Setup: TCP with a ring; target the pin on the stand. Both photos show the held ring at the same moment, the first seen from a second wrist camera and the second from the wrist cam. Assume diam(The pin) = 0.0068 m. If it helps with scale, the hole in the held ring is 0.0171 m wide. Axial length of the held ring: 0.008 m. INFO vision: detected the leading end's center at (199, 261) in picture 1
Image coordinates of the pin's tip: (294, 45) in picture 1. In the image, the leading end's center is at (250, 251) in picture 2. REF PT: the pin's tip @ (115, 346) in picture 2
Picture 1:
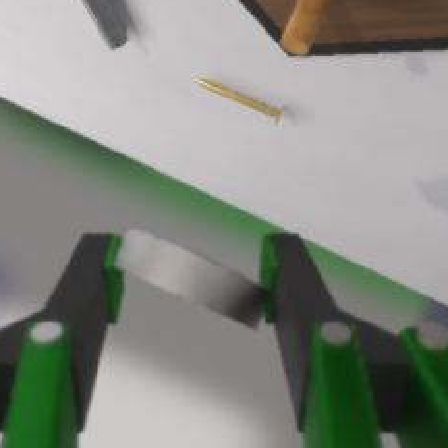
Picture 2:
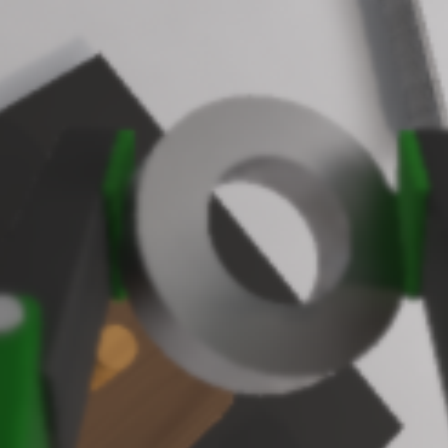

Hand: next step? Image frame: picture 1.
It's lined up and straight, so slide it straight on.
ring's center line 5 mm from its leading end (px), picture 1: (189, 283)
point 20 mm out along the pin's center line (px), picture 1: (260, 122)
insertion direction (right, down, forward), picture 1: [0.41, -0.90, 0.16]
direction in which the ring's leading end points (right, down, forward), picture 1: [0.41, -0.90, 0.16]
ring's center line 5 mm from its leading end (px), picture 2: (268, 237)
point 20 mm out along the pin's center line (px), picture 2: (156, 312)
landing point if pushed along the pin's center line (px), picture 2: (114, 361)
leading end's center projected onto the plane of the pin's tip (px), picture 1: (296, 41)
